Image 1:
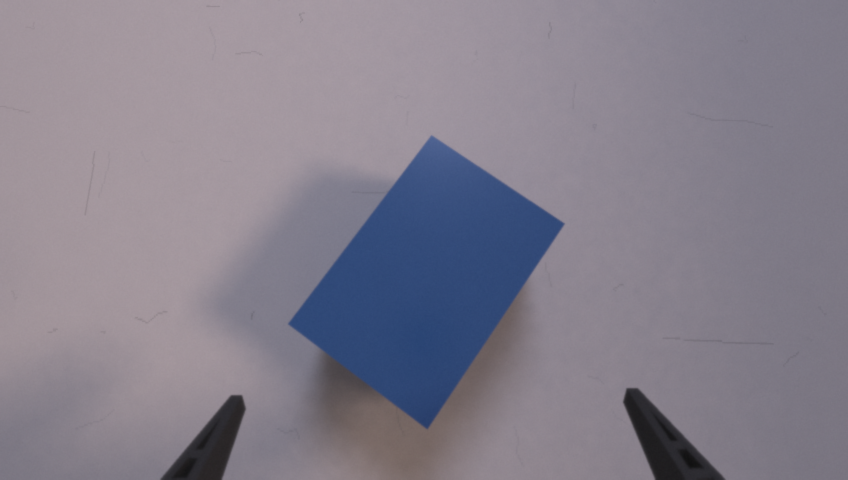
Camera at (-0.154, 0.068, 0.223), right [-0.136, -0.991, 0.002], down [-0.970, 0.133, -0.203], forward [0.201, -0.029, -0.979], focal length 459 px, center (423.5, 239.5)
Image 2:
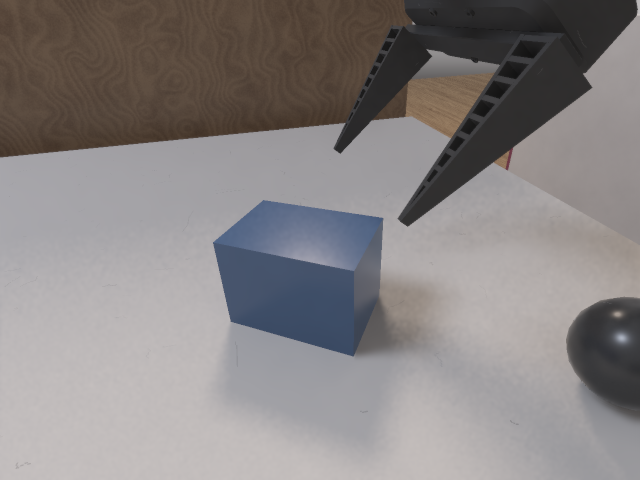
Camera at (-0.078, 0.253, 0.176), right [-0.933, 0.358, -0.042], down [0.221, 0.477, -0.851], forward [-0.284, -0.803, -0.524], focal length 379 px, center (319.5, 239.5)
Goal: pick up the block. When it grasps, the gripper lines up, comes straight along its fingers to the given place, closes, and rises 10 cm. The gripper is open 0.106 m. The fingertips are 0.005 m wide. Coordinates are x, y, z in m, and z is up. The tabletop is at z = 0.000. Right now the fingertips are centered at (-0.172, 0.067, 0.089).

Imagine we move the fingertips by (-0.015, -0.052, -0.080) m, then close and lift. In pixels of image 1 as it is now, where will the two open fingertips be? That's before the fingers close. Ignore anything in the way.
(431, 395) and (669, 391)

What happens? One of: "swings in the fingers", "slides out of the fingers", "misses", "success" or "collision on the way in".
collision on the way in

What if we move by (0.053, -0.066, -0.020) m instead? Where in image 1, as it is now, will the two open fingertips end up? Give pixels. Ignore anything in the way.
(447, 207) and (751, 202)

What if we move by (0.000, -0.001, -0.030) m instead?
(279, 389) and (589, 383)

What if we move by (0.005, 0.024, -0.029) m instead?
(204, 385) and (515, 379)

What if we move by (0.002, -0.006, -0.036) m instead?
(299, 378) and (596, 373)
